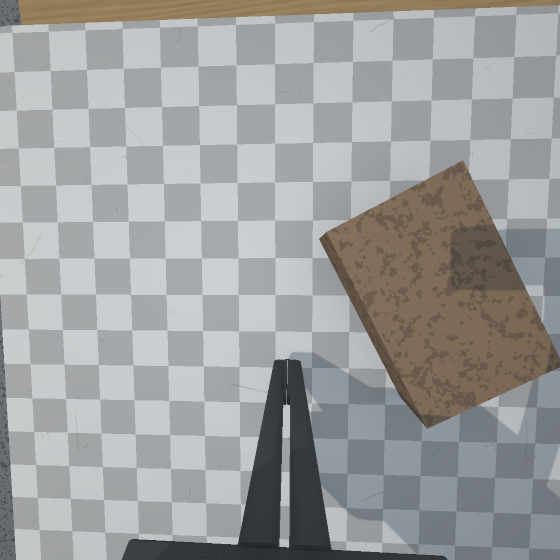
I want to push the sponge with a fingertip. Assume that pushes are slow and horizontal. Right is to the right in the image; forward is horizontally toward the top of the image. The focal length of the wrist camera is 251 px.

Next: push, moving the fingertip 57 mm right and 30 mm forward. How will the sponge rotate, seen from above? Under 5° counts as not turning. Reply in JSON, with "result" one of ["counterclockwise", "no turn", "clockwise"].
{"result": "no turn"}

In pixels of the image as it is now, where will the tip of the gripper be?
(400, 305)

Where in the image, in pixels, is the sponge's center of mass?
(427, 294)
